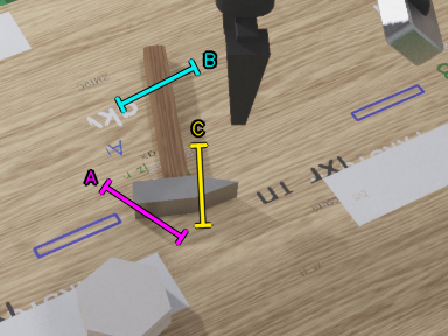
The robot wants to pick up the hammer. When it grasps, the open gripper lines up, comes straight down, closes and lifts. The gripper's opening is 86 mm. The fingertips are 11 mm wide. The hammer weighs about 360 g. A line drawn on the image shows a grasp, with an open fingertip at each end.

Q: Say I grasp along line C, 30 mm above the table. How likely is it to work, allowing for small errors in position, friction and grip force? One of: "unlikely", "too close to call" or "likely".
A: unlikely
